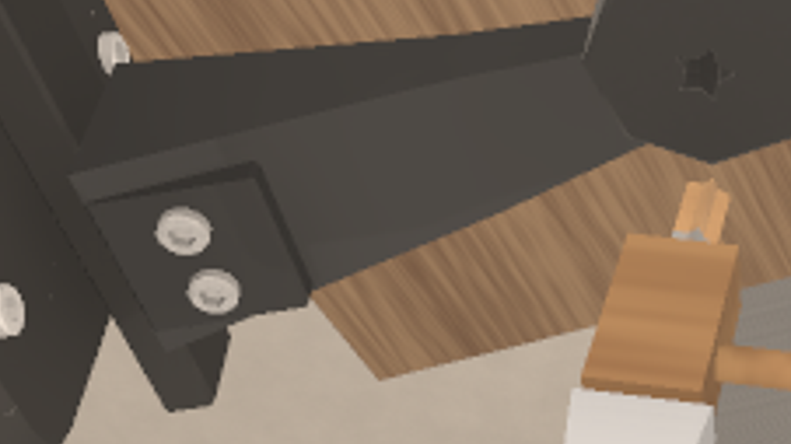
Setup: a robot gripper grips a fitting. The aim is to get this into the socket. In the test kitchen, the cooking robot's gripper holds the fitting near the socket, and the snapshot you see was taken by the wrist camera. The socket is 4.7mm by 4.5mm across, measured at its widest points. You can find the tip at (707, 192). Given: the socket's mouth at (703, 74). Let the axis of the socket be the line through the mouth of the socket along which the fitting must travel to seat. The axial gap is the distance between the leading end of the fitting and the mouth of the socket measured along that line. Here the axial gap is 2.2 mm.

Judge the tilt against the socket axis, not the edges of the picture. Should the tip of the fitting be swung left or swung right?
It should be swung left.
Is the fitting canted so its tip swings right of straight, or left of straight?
Right
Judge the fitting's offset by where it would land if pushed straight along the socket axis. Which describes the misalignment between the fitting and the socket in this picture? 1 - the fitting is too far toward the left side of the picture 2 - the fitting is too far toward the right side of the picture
2
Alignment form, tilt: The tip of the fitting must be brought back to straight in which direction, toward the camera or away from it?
The tip must be brought back 7.4° away from the camera.
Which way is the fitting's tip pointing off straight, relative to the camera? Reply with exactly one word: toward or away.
toward
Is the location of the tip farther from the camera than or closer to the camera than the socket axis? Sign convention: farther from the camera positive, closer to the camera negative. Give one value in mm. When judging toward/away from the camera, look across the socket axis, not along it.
+10
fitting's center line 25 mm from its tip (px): (641, 424)
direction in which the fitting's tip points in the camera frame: [0.17, -0.73, 0.66]
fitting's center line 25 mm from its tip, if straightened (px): (684, 402)
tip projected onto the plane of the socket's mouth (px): (709, 177)
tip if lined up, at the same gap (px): (701, 89)
